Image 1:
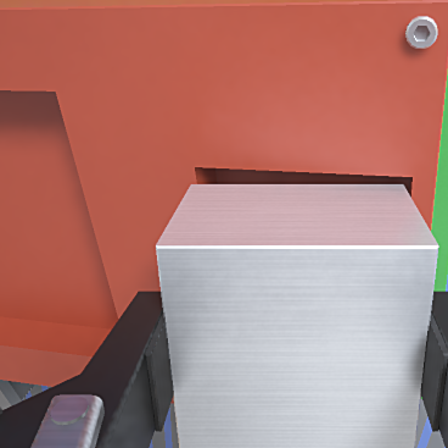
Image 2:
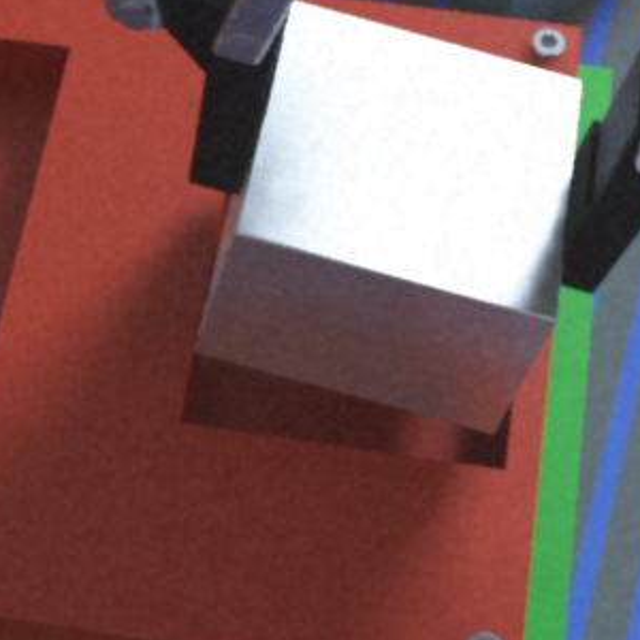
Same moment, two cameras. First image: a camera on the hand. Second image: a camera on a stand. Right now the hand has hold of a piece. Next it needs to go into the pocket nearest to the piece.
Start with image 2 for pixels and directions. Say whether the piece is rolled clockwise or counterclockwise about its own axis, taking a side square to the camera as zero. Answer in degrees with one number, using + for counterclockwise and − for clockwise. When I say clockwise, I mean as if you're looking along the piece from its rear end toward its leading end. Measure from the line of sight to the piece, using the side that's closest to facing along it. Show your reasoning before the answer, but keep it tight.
Across its leading end, its midline runs from (222, 233) to (508, 312)
Square to the camera, that would run from (229, 214) to (503, 333)
So it's rolled about 10° counterclockwise
Answer: 10
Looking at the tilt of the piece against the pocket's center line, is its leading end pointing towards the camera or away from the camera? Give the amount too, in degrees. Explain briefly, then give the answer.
Leading end at (365, 273)
30 mm back along its center line: (416, 156)
If it were straight, that would be at (373, 168)
The difference has a component of 18.6 px away from the camera
At about 5.71 px/mm, that's 18.6 / 5.71 = 3.3 mm
Its rear end leans asin(3.3 / 30) = 6° that way, so its leading end points towards the camera
Answer: Towards, 6°
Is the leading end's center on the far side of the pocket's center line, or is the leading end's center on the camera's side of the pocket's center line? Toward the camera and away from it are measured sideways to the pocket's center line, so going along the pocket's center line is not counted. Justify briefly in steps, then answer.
Image 2: leading end at (365, 273), pocket at (362, 304)
Image 1: leading end at (297, 276), pocket at (303, 263)
Let g be the gap along the axis, d the offset away from image 2's camera, and s the offset to the right in image 2
s ≈ 0.1 mm
In image 2 it looks 4.9 mm out along the axis: 0.5 g + 0.87 d = 4.9
In image 1 it looks 3.5 mm out along the axis: 0.6 g - 0.75 d - 0.27 s = 3.5
Solving: g = 7.5 mm, d = 1.3 mm
Answer: Far side
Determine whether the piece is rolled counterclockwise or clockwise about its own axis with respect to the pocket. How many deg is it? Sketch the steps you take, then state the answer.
Across its leading end, its midline runs from (222, 233) to (508, 312)
Matched to the pocket, that would run from (221, 237) to (508, 309)
So it's rolled about 2° clockwise
Answer: Clockwise, 2°
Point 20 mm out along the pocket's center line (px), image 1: (286, 316)
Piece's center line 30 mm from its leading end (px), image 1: (297, 359)
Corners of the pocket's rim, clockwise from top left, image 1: (194, 167), (412, 177), (399, 348), (219, 329)
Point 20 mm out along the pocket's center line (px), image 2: (367, 238)
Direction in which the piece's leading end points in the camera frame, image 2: [-0.19, 0.62, 0.76]
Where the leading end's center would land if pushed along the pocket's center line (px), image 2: (363, 297)
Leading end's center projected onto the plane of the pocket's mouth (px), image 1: (302, 258)
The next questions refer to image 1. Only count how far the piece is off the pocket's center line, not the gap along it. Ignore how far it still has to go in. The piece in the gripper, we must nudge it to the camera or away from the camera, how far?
Away from the camera, 1.3 mm.
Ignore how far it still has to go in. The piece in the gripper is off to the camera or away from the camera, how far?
To the camera, 1.3 mm.
